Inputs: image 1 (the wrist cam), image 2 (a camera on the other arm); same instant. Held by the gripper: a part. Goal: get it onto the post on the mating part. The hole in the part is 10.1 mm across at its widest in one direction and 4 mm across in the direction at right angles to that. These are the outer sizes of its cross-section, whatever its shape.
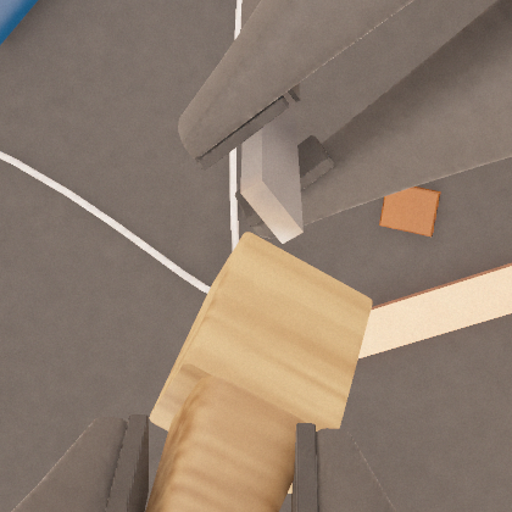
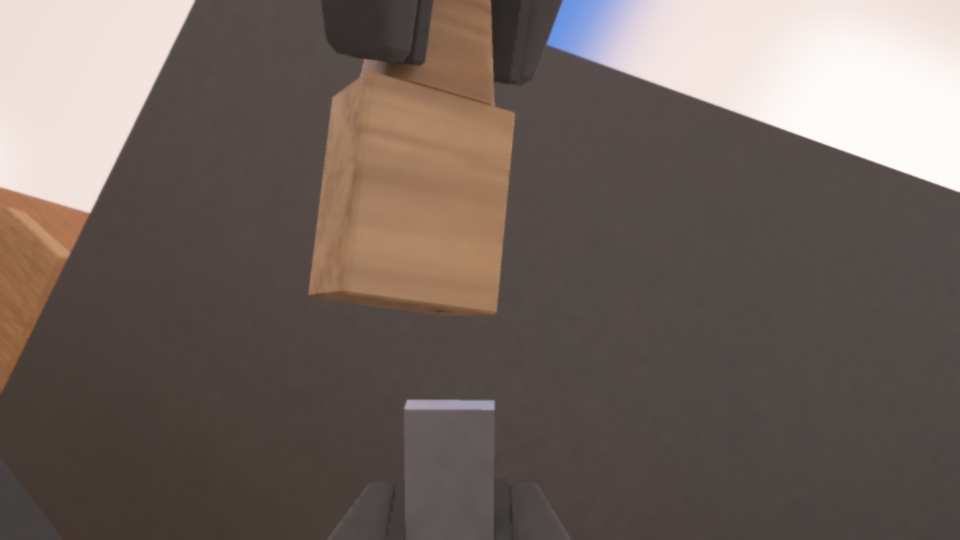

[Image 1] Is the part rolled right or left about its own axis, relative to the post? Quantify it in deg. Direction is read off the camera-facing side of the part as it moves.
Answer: left, 30°
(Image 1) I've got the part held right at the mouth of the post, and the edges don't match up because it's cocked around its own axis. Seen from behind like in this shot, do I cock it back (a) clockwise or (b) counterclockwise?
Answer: a
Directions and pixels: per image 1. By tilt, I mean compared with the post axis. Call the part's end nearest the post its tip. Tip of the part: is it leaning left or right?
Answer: Right.
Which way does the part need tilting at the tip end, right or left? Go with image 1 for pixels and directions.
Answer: Left
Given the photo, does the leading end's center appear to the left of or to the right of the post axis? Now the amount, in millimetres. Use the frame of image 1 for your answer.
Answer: right, 2.0 mm
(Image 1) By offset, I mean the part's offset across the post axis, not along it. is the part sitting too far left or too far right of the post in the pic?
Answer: too far right
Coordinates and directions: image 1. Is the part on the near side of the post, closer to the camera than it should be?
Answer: No
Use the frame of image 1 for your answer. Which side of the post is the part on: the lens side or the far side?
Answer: the far side
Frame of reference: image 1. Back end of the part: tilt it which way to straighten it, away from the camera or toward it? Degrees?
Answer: Toward the camera, 4°
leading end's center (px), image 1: (291, 292)
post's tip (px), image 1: (272, 212)
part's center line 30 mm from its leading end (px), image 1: (215, 497)
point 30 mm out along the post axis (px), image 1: (275, 376)
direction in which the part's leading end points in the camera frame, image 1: [0.25, -0.56, 0.79]
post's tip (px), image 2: (450, 404)
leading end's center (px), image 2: (401, 306)
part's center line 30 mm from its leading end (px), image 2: (431, 33)
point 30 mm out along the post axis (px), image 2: (449, 114)
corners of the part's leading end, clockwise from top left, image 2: (306, 297), (342, 293), (499, 315), (450, 316)
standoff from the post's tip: 10.3 mm
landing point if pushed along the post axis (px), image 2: (403, 402)
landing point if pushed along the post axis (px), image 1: (288, 243)
